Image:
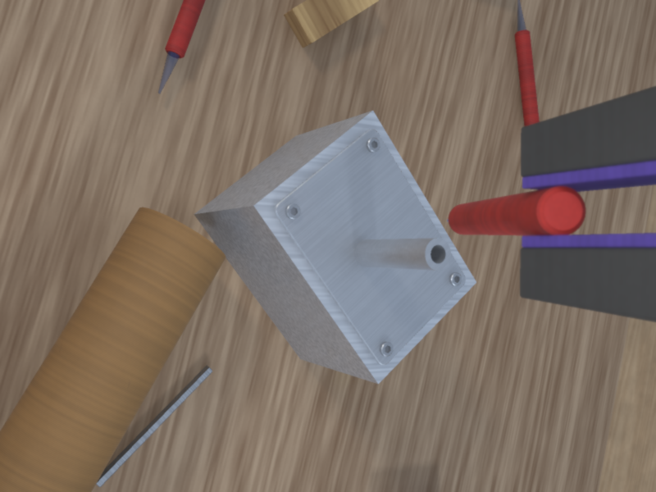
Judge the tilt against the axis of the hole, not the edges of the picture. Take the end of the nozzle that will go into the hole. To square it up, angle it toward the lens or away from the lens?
Toward the lens
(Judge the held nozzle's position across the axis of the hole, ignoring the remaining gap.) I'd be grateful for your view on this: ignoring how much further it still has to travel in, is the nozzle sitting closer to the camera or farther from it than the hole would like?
closer
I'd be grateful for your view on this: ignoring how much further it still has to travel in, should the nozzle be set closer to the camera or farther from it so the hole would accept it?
farther
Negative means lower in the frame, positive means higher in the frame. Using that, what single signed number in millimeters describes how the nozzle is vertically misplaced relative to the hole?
+10.6 mm
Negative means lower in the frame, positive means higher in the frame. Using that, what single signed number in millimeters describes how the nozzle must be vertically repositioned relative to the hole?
-10.6 mm
